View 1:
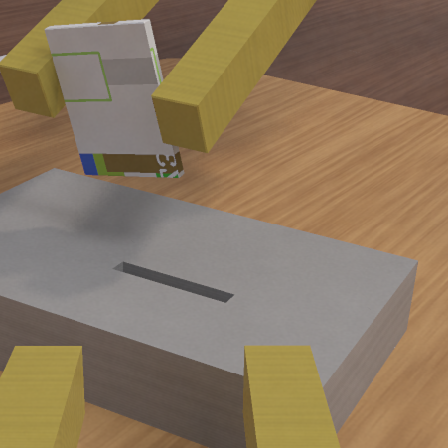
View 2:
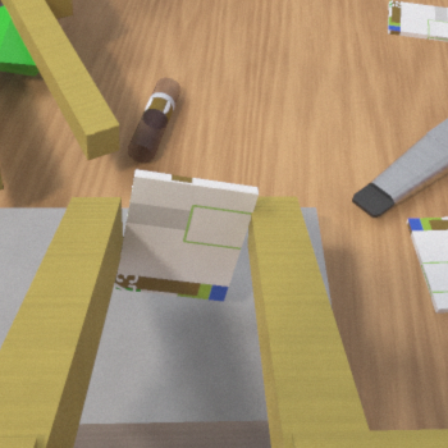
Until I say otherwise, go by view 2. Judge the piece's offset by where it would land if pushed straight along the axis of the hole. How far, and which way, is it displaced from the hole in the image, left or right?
15.2 mm right
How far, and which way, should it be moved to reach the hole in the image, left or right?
15.2 mm left
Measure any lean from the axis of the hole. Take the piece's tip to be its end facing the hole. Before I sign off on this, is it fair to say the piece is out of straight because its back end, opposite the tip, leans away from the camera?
Yes
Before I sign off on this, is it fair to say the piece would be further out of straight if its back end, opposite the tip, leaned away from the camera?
Yes
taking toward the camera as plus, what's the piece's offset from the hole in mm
+17.5 mm
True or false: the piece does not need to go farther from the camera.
False
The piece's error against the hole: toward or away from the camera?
Toward
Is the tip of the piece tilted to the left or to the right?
The tip is tilted to the left.
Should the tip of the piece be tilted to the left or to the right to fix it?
The tip should be tilted to the right.
